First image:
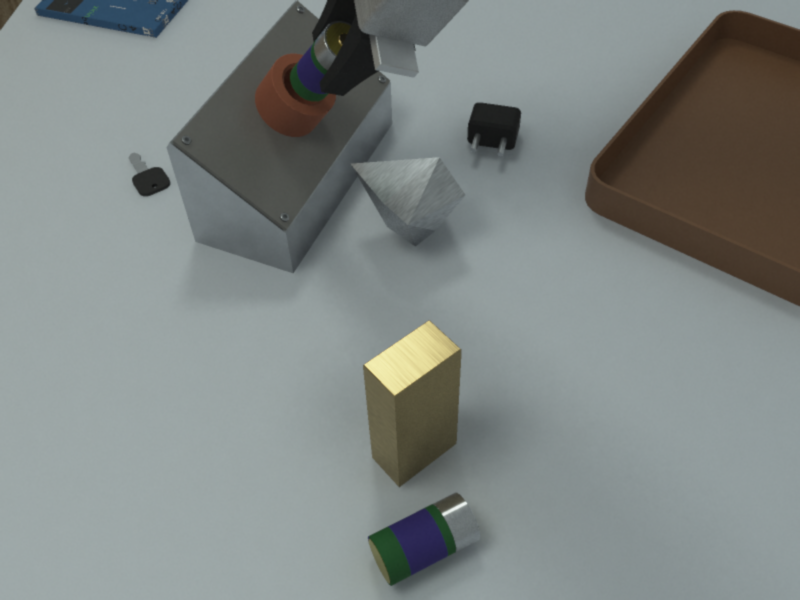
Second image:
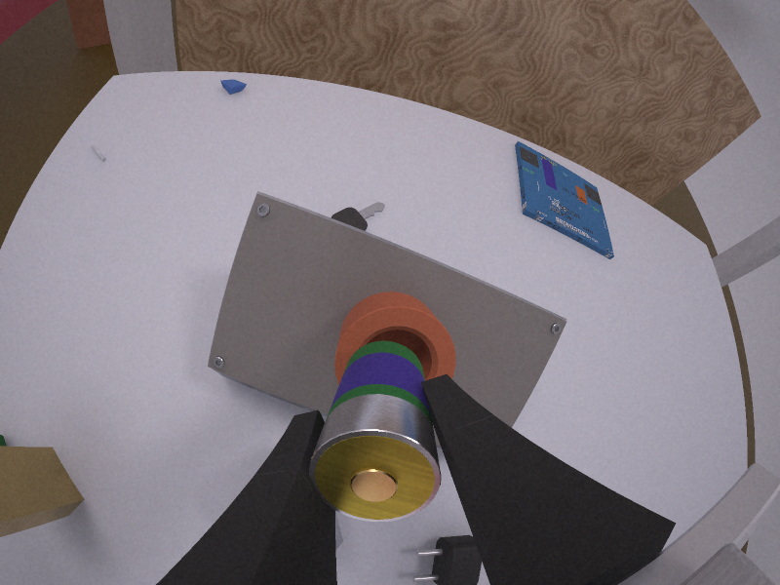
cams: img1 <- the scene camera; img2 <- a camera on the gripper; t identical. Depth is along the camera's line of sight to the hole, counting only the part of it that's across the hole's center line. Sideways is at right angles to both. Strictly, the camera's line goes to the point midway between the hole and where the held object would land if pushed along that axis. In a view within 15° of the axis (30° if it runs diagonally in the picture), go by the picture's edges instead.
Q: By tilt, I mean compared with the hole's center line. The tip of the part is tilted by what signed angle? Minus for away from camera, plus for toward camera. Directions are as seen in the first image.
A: -6°

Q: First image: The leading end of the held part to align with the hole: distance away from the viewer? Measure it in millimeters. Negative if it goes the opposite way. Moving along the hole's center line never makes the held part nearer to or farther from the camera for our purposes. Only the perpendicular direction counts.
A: 4.6

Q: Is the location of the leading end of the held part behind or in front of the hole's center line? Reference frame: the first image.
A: In front
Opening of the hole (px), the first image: [304, 83]
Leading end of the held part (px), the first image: [309, 82]
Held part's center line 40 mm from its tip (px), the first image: [337, 50]
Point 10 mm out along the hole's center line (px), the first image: [311, 75]
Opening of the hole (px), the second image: [396, 366]
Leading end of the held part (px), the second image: [384, 377]
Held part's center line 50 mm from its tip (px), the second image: [374, 482]
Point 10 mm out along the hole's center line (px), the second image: [399, 378]
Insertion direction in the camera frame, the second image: [-0.08, -0.19, 0.98]
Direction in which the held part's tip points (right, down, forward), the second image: [0.02, -0.18, 0.98]
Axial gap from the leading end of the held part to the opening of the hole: 8.9 mm
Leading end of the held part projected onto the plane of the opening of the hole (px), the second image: [382, 366]
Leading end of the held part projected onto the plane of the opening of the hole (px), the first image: [303, 90]

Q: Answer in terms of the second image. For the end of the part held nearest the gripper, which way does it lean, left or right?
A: left

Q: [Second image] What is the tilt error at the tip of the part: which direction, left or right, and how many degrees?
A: Right, 6°
